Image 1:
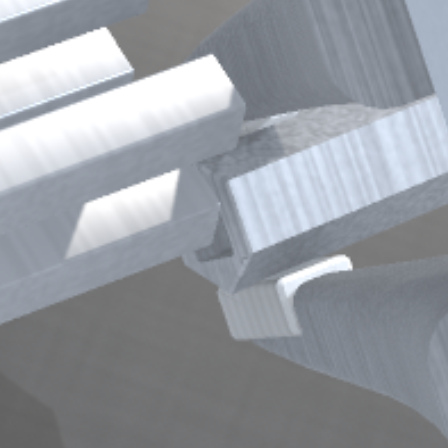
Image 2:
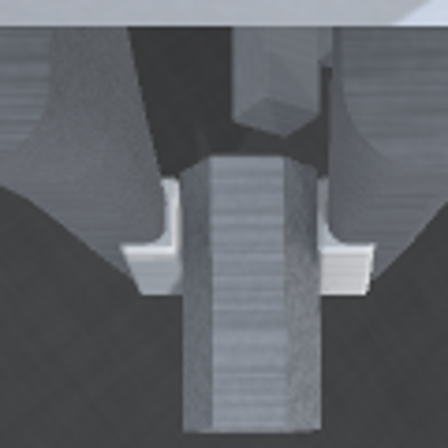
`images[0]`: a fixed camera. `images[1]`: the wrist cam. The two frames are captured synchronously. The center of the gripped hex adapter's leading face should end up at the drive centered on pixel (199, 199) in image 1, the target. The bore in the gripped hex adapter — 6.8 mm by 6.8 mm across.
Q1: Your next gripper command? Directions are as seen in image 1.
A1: Swing the gripped hex adapter's back end 8° to the near side, pivoting on its leading end. Turn it 34° clockwise, as seen from its back end. Shift the gripped hex adapter 2.3 mm toward the top of the picture and 6.9 mm to the near side. Then guide it straight on.
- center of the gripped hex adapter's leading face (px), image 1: (204, 225)
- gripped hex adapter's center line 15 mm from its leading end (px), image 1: (332, 172)
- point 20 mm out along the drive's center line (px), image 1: (389, 128)
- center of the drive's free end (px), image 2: (276, 117)
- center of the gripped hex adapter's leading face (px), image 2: (249, 169)
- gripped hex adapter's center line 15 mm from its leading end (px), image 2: (251, 316)
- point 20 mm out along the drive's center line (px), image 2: (275, 317)
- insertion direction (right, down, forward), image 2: [0.00, -0.98, 0.18]
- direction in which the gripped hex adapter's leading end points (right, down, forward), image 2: [-0.01, -1.00, 0.04]
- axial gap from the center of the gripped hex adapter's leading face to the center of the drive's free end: 2.5 mm
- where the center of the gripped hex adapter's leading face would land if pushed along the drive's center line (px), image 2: (249, 146)
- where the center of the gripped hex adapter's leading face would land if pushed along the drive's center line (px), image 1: (180, 233)
